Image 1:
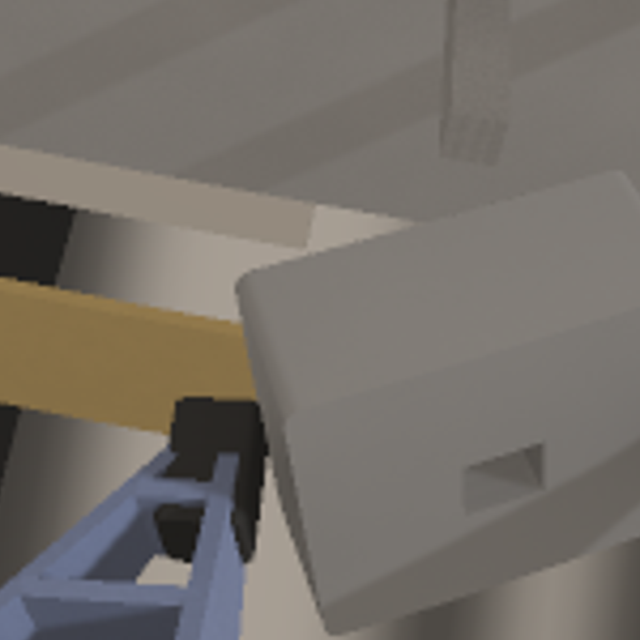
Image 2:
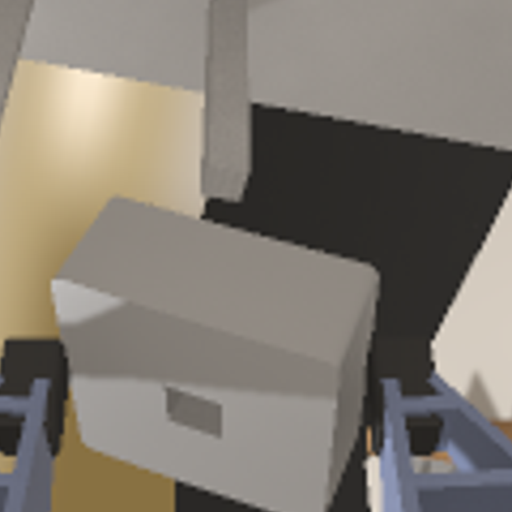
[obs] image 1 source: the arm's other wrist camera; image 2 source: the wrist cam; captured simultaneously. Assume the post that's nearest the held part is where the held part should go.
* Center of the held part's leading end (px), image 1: [442, 351]
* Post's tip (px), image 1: [473, 140]
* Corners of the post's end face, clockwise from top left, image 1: [450, 113], [509, 123], [495, 166], [438, 156]
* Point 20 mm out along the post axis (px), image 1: [470, 266]
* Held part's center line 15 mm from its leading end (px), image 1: [496, 464]
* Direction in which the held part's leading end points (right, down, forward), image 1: [-0.36, -0.58, 0.73]
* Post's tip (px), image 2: [224, 183]
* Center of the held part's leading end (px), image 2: [240, 323]
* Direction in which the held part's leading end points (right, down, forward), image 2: [0.38, -0.56, 0.74]
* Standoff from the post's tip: 30.7 mm
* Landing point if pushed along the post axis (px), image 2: [240, 177]
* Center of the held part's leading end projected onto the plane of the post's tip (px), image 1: [450, 148]
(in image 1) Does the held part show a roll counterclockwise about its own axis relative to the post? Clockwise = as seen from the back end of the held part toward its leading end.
Yes
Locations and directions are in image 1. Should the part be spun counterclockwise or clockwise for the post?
Clockwise
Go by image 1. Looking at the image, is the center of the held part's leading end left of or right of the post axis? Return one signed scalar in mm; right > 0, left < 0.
-2.6
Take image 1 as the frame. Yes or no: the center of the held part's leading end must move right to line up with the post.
Yes
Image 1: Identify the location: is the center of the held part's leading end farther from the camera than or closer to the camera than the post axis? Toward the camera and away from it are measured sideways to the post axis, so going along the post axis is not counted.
Farther
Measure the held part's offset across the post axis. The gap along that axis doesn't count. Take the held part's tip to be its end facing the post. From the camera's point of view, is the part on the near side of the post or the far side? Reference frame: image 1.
The far side.
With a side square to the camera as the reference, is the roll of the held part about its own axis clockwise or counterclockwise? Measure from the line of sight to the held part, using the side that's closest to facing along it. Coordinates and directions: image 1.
Clockwise
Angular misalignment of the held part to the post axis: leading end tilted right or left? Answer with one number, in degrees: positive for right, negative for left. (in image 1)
-22
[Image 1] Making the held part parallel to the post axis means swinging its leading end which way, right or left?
Right
